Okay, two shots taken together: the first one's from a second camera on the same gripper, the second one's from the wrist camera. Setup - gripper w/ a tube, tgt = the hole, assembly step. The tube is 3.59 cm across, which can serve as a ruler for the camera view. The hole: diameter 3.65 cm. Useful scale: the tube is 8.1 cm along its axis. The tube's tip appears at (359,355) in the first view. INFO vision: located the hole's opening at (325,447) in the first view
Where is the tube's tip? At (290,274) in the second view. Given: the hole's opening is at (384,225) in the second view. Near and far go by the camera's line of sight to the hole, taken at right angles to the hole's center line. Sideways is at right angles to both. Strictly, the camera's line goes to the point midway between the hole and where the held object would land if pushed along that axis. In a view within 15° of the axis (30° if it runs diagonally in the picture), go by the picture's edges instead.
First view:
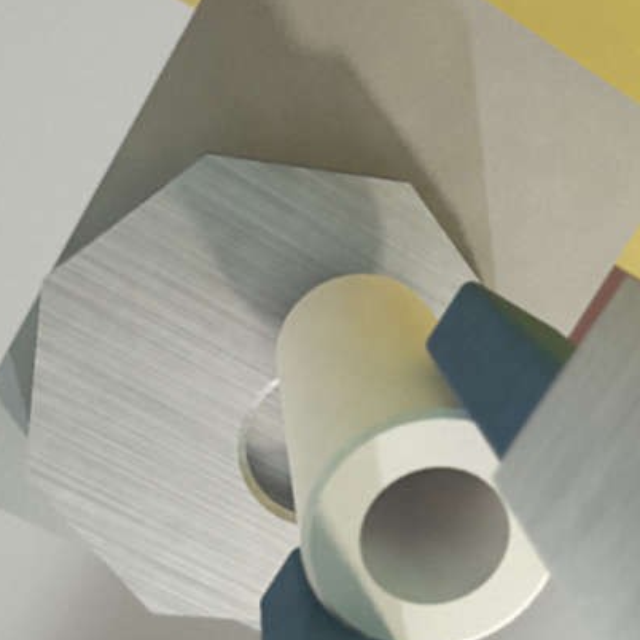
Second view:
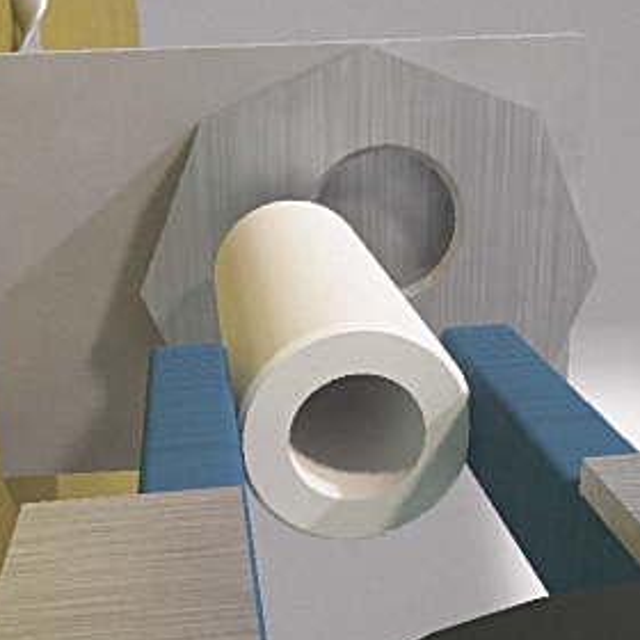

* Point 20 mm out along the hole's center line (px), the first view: (336,479)
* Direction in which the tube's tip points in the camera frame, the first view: [-0.10, -0.27, 0.96]
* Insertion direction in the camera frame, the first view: [-0.13, -0.22, 0.97]
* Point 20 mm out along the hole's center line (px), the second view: (399,247)
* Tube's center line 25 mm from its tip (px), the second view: (305,310)
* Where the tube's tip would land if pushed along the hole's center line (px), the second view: (286,259)
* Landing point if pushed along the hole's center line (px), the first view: (351,341)
